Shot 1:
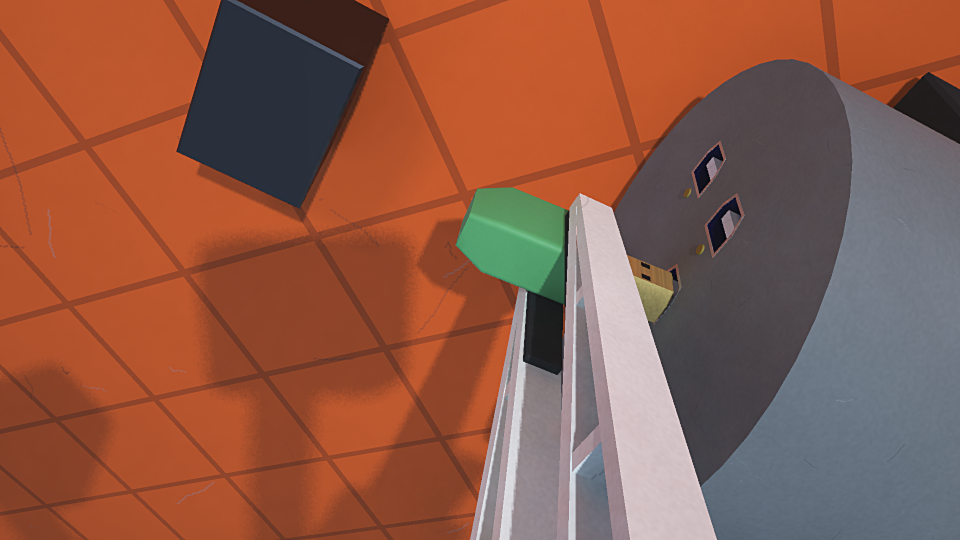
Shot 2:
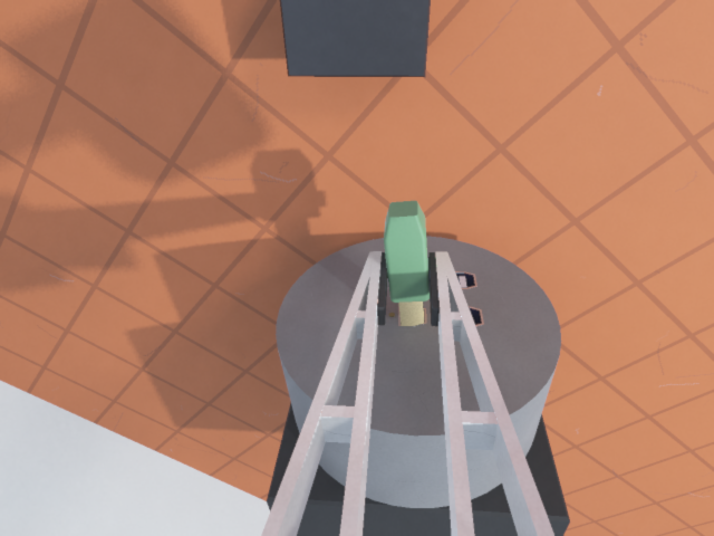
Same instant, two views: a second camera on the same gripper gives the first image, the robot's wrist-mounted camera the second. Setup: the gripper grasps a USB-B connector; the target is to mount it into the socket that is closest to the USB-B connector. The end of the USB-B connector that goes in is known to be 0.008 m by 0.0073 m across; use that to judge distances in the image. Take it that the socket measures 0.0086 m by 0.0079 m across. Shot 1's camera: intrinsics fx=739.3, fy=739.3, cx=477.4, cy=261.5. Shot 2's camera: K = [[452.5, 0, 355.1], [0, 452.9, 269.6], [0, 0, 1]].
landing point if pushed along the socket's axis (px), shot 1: (666,297)
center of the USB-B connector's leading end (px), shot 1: (663,296)

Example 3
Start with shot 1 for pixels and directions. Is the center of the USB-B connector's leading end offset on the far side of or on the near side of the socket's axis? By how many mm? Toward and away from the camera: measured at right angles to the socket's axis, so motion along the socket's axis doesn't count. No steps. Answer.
near side, 1.5 mm
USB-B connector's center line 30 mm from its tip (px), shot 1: (516,237)

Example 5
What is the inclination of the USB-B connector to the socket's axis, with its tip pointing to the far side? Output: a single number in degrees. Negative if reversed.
-5

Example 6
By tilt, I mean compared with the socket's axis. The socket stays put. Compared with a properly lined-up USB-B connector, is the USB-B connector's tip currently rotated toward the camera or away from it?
The tip is rotated 5° toward the camera.
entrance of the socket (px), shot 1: (665,291)
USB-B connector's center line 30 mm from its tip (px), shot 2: (405,239)
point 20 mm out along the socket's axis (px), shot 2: (413,267)

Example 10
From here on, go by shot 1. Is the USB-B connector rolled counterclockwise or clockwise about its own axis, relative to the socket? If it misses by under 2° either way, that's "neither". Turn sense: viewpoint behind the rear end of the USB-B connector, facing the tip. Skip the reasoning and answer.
neither
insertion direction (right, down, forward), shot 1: [0.90, 0.39, 0.19]

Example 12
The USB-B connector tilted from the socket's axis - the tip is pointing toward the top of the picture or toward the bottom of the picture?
up

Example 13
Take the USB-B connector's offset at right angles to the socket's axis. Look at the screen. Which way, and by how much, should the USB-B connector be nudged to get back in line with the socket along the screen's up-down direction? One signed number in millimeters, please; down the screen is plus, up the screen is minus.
-1.0 mm

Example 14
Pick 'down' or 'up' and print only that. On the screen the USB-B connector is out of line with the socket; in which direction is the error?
down
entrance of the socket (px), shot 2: (412,315)
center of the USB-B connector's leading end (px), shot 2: (412,318)
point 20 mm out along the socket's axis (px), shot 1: (572,250)
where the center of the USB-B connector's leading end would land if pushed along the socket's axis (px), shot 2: (412,319)

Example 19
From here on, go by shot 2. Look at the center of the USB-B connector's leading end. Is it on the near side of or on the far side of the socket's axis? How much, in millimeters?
near side, 1.8 mm
